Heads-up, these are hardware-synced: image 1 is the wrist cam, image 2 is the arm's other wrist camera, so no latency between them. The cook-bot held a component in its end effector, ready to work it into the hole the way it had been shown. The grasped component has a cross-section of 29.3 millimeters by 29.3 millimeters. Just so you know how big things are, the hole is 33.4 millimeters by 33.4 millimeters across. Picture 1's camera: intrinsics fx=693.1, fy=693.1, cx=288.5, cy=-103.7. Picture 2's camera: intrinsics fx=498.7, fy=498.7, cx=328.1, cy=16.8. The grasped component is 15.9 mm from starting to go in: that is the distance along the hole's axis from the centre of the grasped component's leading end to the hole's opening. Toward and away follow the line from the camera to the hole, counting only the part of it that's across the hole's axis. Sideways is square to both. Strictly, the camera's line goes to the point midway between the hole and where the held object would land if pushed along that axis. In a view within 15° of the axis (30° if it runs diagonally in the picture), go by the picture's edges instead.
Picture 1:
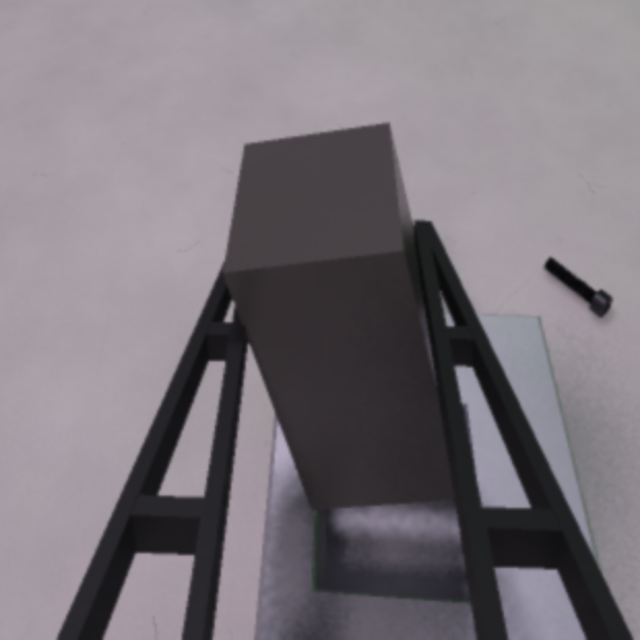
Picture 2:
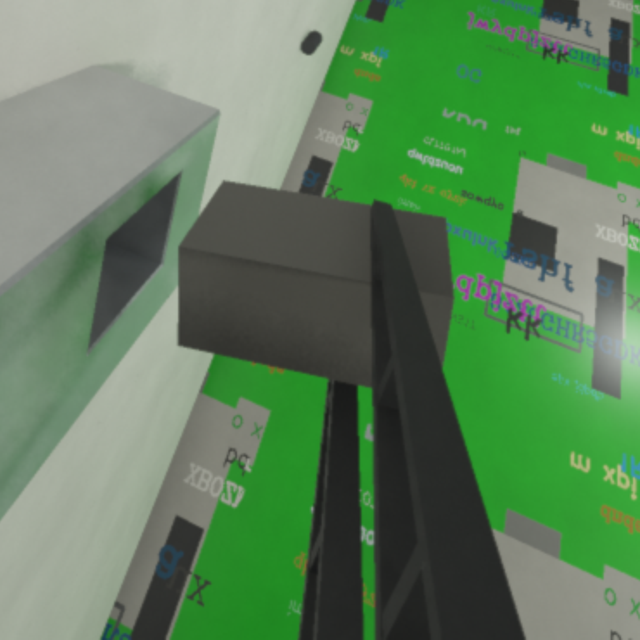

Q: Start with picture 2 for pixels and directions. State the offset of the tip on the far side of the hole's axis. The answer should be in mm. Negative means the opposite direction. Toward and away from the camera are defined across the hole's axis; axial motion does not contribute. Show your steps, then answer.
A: Picture 2: tip at x=202, y=256, hole at x=139, y=254
Picture 1: tip at x=381, y=422, hole at x=396, y=489
Let g be the gap along the axis, d the offset away from picture 2's camera, and s the offset downward in picture 2
s ≈ -5.2 mm
In picture 2 it looks 15.5 mm out along the axis: 0.94 g + 0.34 d + 0.01 s = 15.5
In picture 1 it looks -2.9 mm across the axis (right is positive): 0.66 d + 0.75 s = -2.9
Solving: g = 16.0 mm, d = 1.5 mm
Answer: 1.5
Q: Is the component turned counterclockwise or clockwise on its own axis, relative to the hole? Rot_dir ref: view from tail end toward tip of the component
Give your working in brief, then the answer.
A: Across its tip, its midline runs from x=201, y=301 to x=203, y=209
Matched to the hole, that would run from x=200, y=302 to x=203, y=208
So it's rolled about 2° counterclockwise
Answer: counterclockwise
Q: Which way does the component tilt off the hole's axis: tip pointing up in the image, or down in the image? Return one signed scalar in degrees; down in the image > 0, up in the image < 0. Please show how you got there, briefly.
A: Tip at x=202, y=256
50 mm back along its center line: x=385, y=291
If it were straight, that would be at x=377, y=328
The difference has a component of 37.2 px up in the image
At about 4.38 px/mm, that's 37.2 / 4.38 = 8.5 mm
Its tail end leans asin(8.5 / 50) = 10° that way, so its tip points down in the image
Answer: 10
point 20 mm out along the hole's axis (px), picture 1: x=395, y=438
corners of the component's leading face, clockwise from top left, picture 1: x=315, y=359, x=441, y=347, x=463, y=499, x=311, y=510
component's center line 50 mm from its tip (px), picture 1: x=331, y=249
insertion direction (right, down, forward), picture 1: [0.08, 0.89, 0.44]
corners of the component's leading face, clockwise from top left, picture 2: x=223, y=180, x=220, y=264, x=177, y=346, x=178, y=246
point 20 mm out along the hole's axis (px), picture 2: x=205, y=282
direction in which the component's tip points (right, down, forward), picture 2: [-0.98, -0.11, 0.14]
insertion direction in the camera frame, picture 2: [-0.94, -0.29, 0.17]
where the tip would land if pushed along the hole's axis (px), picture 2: x=150, y=235
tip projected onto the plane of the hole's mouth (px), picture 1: x=382, y=462
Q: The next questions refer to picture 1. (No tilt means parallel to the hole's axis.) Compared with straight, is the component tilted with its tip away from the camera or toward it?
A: It's tilted with its tip toward the camera.
